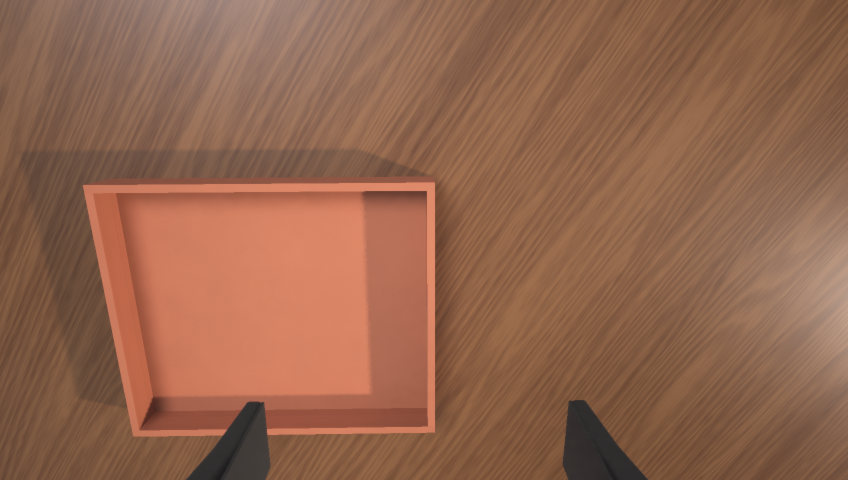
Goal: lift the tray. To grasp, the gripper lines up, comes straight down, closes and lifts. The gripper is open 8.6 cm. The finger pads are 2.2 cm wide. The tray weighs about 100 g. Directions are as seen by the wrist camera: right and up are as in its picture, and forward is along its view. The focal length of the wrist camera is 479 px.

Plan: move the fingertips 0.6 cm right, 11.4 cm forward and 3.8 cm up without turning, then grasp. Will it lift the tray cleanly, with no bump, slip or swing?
Yes.

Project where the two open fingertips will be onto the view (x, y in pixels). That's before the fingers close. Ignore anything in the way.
(350, 274) and (512, 274)

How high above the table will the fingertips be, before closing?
1.3 cm

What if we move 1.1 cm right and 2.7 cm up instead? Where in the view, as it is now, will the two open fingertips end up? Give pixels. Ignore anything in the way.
(305, 342) and (603, 341)

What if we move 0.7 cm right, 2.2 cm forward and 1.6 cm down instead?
(309, 455) and (566, 453)

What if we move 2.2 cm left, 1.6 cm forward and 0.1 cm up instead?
(214, 410) and (482, 408)

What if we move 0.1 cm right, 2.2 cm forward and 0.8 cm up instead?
(291, 383) and (548, 382)
